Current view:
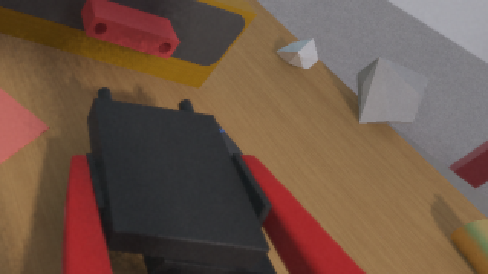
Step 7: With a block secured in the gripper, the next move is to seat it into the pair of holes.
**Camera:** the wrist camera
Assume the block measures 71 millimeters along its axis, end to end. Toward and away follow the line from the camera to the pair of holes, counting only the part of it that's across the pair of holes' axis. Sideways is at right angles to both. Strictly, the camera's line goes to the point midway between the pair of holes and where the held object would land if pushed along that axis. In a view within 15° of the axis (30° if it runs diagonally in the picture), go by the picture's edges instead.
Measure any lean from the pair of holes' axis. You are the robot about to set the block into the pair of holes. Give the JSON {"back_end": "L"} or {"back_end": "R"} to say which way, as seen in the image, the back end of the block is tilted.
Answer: {"back_end": "L"}

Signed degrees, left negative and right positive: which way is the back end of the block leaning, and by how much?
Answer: -2°

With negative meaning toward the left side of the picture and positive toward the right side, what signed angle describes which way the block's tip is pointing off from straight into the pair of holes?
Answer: +2°

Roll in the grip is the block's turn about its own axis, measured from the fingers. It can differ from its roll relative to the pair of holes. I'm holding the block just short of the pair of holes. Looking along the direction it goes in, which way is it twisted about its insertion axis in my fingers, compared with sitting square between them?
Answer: Clockwise

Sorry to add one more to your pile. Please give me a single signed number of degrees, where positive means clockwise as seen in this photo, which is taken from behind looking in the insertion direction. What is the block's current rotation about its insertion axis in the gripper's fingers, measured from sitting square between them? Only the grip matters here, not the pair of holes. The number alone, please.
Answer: 8

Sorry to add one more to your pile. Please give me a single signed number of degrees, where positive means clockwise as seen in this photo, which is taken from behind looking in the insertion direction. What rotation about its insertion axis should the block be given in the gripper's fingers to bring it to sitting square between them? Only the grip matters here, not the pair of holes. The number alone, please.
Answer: -8

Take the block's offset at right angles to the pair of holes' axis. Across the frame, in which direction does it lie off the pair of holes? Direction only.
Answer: left

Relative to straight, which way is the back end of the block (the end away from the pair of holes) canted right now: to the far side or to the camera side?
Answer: Camera side

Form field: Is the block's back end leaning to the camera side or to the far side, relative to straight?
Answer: The back end leans 2° to the camera side.

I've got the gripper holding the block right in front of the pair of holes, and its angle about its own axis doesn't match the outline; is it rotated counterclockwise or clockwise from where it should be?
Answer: It's rotated 9° counterclockwise from where it should be.

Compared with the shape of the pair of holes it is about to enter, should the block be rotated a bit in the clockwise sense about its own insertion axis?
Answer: Yes

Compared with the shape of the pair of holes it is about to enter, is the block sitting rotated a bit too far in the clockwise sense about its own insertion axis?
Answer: No
